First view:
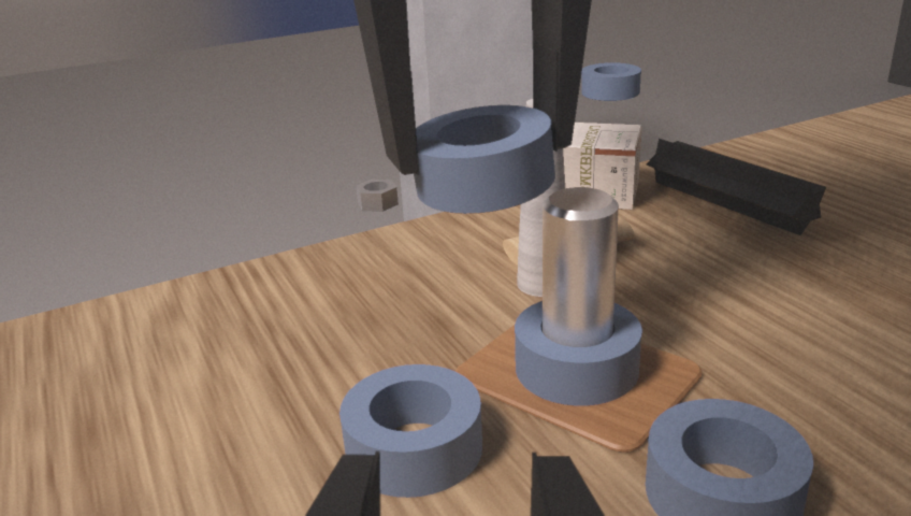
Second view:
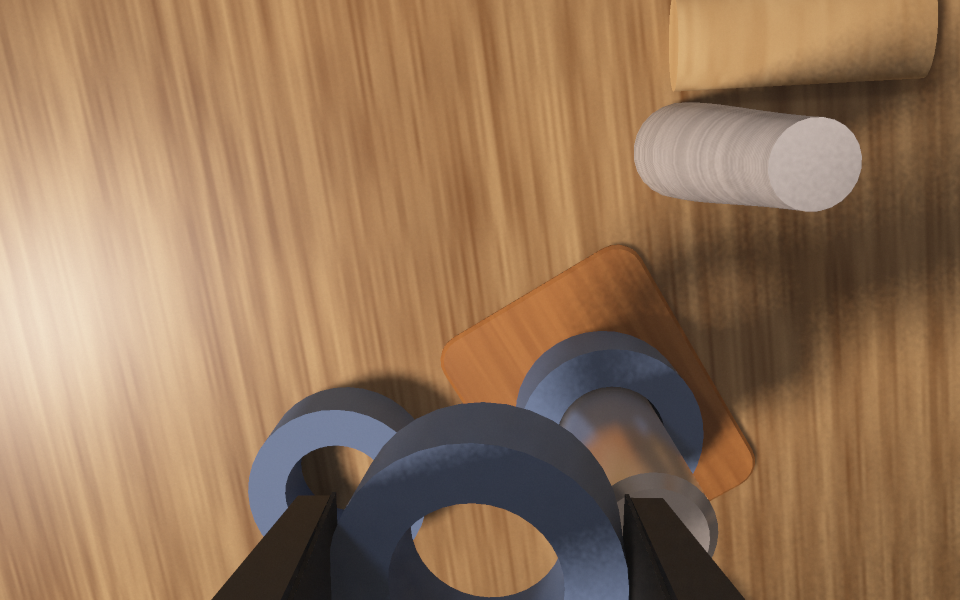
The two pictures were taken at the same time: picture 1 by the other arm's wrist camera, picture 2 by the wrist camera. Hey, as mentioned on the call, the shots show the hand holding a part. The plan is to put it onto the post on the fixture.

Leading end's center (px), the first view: [485, 182]
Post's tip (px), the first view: [580, 198]
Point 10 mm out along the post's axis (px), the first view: [581, 168]
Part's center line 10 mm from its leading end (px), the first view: [481, 151]
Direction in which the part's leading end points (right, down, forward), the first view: [0.14, 0.87, 0.48]
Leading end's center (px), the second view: [486, 527]
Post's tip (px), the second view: [653, 541]
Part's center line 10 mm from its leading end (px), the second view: [480, 560]
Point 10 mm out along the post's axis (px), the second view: [666, 572]
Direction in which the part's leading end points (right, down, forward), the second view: [0.10, -0.21, 0.97]
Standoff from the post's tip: 8.0 mm
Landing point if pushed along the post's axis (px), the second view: [486, 504]
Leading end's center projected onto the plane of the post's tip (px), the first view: [486, 207]
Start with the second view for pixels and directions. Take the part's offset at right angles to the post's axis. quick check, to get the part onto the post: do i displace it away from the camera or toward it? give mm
away from the camera, 12.9 mm
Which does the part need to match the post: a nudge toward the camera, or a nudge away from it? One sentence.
It needs a nudge away from the camera.
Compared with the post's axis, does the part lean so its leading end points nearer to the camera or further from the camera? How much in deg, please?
1° further
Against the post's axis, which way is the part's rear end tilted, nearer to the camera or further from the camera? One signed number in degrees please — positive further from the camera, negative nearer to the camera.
-1
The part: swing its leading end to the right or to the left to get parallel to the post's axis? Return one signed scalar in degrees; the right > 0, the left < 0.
-6
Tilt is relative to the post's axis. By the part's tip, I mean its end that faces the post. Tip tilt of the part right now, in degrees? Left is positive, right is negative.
-6°
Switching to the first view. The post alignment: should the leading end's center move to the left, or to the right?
Right
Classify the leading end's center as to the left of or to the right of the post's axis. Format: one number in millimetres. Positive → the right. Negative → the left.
-28.7
